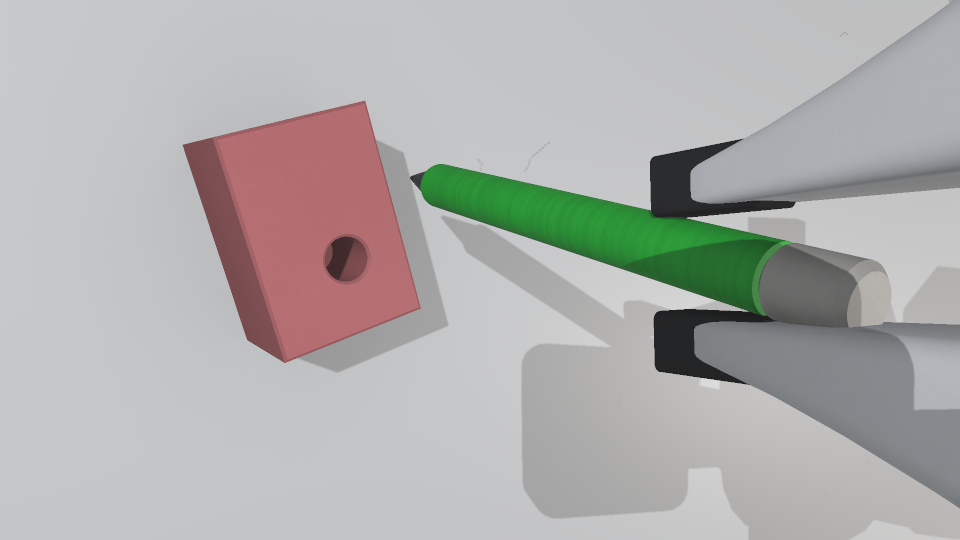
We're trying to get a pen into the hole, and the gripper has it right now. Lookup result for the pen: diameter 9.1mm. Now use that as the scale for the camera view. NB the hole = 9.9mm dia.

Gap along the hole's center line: 0.2 mm
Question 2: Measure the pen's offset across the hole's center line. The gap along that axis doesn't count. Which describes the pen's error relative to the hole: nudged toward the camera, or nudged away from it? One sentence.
It's nudged away from the camera.
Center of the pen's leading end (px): (411, 177)
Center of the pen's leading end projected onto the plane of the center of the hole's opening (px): (411, 177)
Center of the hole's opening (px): (347, 259)
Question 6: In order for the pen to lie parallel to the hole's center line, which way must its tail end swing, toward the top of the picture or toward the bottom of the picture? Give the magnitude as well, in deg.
7° up
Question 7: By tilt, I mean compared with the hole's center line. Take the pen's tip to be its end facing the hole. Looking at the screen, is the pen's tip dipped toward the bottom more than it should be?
No
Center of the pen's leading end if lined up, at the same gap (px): (347, 259)
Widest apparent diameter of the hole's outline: 45 px
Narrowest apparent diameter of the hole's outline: 42 px
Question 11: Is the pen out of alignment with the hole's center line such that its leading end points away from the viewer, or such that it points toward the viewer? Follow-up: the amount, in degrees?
1° away
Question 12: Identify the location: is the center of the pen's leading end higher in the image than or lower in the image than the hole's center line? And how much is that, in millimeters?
19.1 mm higher
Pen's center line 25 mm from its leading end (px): (464, 192)
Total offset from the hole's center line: 23.7 mm
